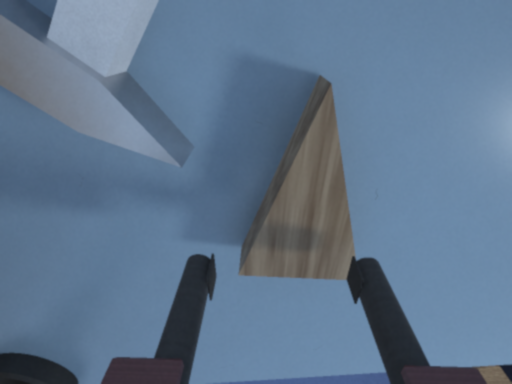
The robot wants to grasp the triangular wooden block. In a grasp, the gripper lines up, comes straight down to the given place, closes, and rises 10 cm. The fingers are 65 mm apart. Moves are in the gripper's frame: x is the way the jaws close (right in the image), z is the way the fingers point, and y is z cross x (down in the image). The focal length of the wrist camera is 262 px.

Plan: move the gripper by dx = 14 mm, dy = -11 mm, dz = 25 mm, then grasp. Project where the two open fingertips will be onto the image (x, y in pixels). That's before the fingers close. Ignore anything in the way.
(246, 217) and (366, 219)

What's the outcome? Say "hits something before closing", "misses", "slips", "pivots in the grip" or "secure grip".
secure grip

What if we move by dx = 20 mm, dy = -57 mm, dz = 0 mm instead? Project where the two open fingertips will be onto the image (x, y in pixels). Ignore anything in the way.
(256, 158) and (431, 160)
